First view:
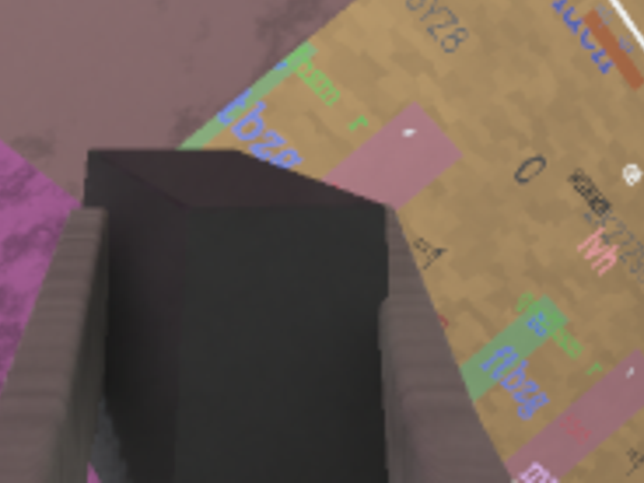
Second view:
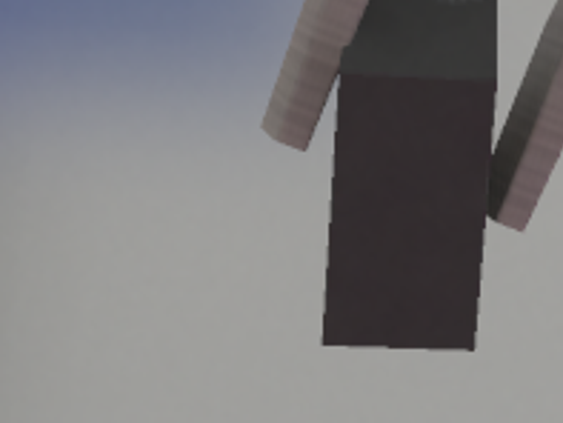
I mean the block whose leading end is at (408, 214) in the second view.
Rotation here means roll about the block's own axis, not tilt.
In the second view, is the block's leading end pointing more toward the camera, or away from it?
Toward
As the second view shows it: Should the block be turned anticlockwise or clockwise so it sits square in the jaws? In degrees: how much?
21° clockwise
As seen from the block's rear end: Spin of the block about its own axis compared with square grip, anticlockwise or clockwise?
Clockwise
